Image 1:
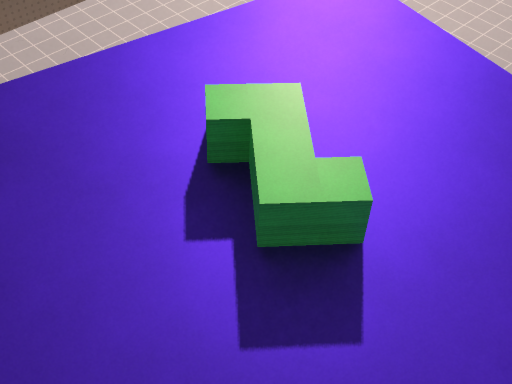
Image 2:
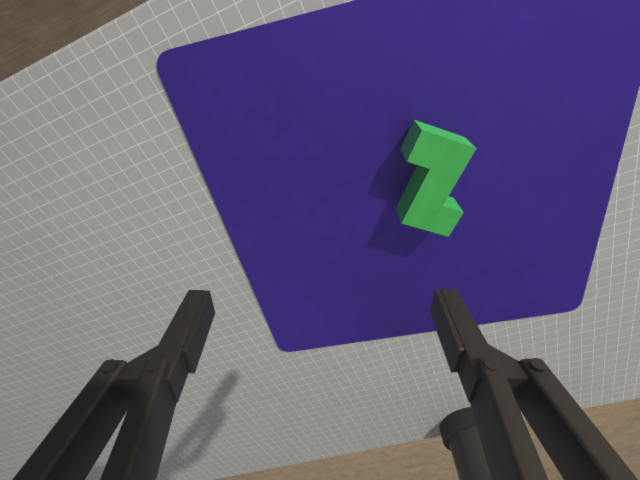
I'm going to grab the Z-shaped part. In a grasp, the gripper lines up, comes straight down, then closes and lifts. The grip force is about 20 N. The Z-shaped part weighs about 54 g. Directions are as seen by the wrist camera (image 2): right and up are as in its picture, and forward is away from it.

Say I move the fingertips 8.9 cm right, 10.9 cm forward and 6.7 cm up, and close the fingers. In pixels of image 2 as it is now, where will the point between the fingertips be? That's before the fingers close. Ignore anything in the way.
(441, 185)

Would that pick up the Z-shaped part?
Yes
